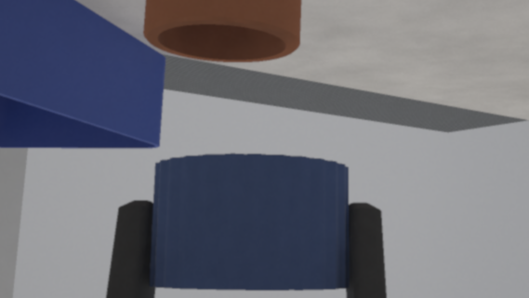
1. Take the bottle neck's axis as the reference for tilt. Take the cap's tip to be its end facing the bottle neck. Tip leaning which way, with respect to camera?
Away from the camera.
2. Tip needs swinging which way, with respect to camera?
Toward the camera.
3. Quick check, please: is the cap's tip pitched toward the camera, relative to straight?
No
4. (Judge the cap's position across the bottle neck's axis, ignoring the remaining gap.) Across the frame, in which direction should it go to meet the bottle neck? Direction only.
left
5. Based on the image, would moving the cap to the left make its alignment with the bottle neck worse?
No
